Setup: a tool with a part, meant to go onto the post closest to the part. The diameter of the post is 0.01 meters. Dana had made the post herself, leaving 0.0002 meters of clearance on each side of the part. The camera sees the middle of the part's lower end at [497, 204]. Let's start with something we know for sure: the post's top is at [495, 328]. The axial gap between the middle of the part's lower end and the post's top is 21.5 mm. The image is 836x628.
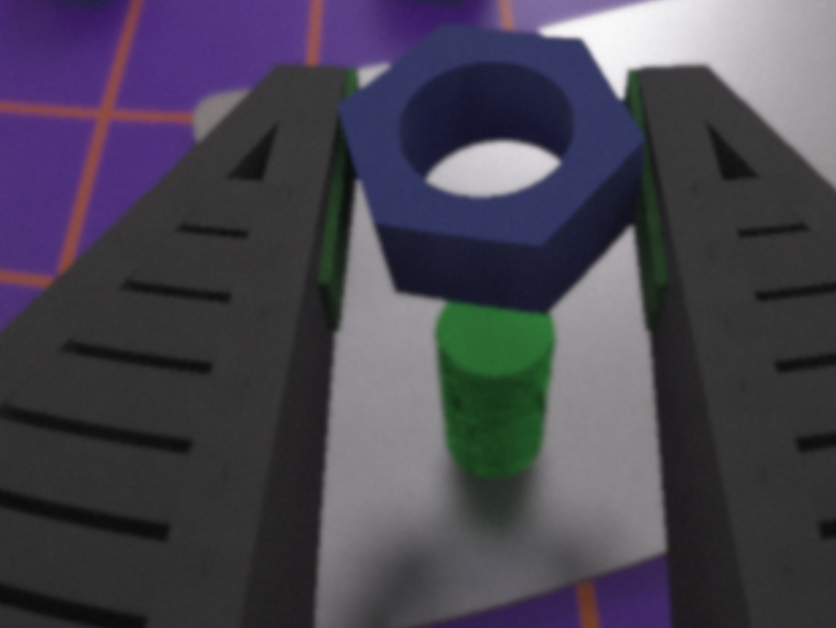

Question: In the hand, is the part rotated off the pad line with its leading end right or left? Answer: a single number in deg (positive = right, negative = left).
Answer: 5

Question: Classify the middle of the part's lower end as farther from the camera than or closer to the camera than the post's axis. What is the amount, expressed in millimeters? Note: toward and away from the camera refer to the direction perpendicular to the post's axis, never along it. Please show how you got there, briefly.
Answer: Leading end at [497, 204], post at [495, 328]
Gap along the axis ≈ 21.5 mm
Pushed straight on, it lands at [495, 350]
Its miss has a component of 21.9 px closer to the camera
Scale that way ≈ 10.3 px/mm
Offset = 21.9 / 10.3 = 2.1 mm
=> Closer, 2.1 mm

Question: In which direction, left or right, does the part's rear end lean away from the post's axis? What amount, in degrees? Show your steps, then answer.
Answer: Leading end at [497, 204]
10 mm back along its center line: [483, 109]
If it were straight, that would be at [498, 106]
The difference has a component of 15.0 px left
At about 17.43 px/mm, that's 15.0 / 17.43 = 0.9 mm
Its rear end leans asin(0.9 / 10) = 5° that way, so its leading end points right
=> Left, 5°

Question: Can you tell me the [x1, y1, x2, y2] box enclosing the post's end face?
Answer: [436, 281, 555, 378]

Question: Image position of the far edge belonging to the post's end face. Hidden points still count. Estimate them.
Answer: [496, 280]

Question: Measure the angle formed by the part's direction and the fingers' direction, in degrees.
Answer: 89°

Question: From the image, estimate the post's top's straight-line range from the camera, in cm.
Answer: 8.7 cm

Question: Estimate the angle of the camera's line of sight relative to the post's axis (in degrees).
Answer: 28°

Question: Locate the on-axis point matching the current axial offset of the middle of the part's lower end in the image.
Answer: [497, 178]
